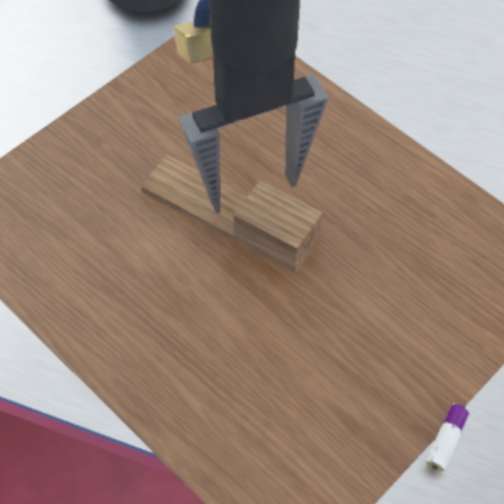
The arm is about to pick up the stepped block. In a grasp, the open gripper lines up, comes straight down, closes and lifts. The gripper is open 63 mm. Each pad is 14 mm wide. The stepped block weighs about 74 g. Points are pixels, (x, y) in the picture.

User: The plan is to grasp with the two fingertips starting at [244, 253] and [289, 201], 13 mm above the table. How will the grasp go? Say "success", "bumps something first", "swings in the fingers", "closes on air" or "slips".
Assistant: success
